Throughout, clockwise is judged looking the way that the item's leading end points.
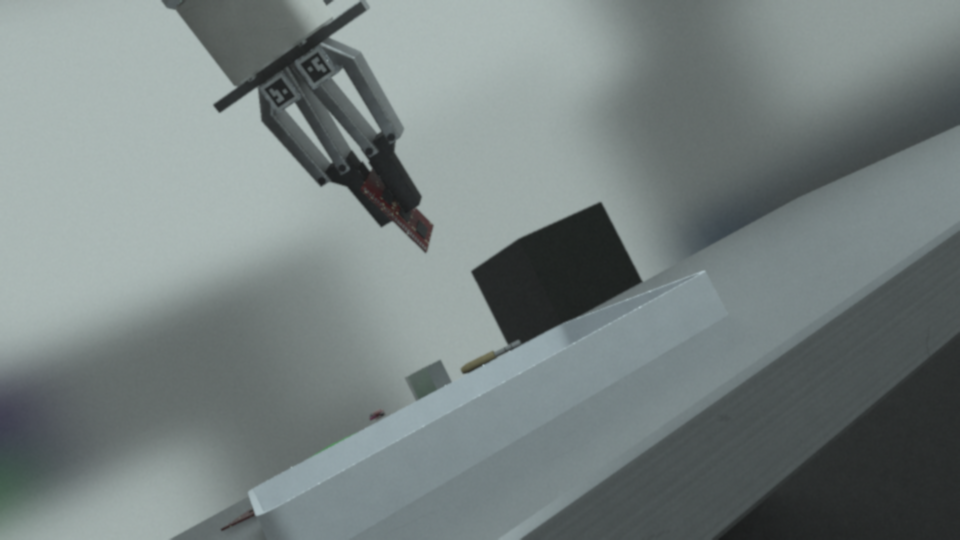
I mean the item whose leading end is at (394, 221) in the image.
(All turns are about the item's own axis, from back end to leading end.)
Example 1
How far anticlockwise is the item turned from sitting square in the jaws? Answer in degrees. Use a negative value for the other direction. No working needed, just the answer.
-10
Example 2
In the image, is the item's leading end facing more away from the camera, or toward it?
toward
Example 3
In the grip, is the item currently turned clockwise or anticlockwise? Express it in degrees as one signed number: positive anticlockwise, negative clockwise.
-10
